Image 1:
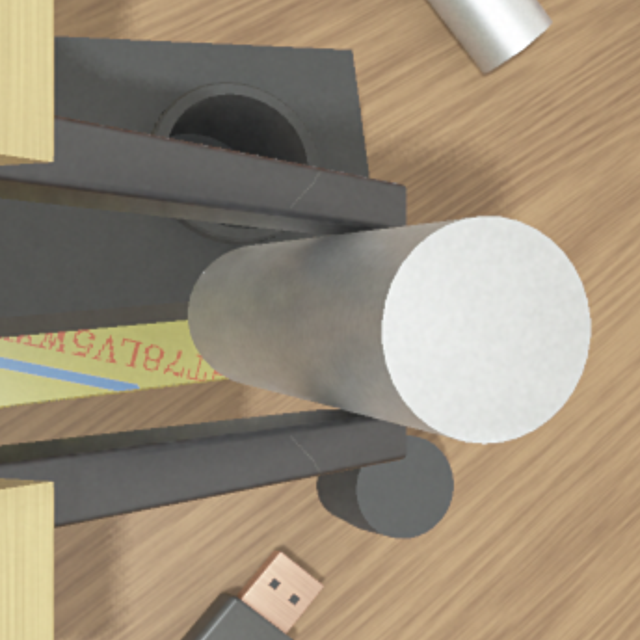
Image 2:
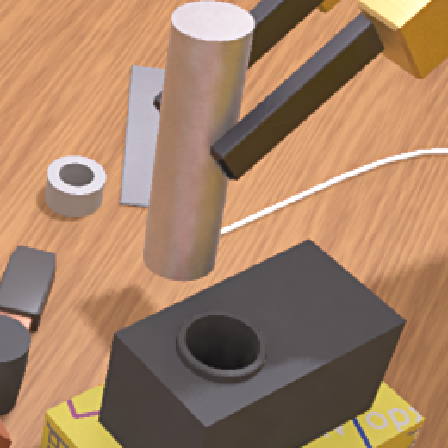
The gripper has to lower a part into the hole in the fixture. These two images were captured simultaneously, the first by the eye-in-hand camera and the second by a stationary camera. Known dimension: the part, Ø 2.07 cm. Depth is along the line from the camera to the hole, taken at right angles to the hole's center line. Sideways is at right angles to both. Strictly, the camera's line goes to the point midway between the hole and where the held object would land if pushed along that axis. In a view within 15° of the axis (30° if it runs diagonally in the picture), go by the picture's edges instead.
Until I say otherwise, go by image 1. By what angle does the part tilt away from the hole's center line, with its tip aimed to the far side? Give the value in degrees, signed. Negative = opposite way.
5
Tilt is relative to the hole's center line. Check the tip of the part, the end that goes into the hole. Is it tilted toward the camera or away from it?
Away from it
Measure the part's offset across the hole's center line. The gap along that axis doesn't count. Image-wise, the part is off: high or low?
Low
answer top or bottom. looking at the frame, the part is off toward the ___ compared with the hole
bottom
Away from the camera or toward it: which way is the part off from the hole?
toward
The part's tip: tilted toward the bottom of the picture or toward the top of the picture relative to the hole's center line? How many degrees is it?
5 deg up
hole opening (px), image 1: (239, 161)
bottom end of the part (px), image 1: (263, 315)
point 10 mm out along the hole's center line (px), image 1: (258, 147)
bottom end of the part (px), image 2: (178, 258)
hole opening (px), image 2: (222, 342)
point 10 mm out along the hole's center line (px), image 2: (229, 318)
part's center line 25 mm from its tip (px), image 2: (188, 187)
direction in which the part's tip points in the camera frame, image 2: [0.03, 0.76, 0.65]
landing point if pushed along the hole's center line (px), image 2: (173, 284)
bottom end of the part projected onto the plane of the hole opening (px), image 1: (242, 322)
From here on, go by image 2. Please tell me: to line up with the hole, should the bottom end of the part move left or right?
right
